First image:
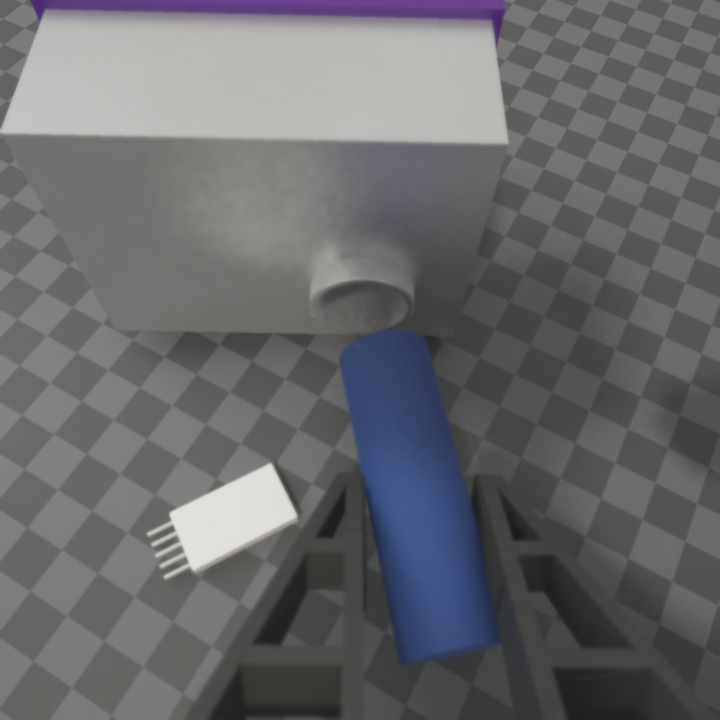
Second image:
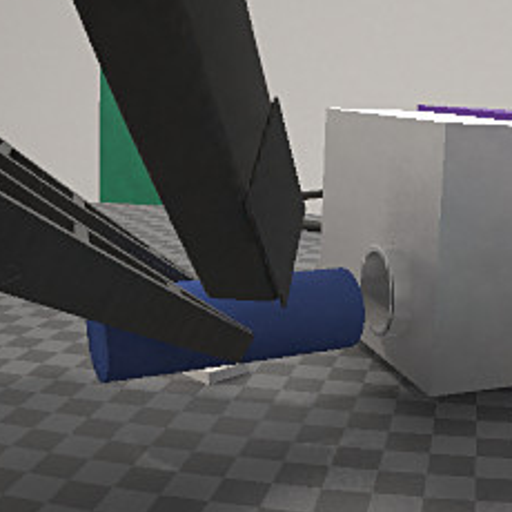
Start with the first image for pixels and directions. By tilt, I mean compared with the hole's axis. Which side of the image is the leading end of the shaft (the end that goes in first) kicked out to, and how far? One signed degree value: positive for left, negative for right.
11°
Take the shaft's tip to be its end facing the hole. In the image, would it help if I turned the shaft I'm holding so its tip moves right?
Yes
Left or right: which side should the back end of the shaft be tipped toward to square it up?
Left
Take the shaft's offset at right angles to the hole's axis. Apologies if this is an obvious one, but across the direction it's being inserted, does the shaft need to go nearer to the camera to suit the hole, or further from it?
nearer
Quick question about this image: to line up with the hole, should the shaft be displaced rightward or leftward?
It should be displaced leftward.
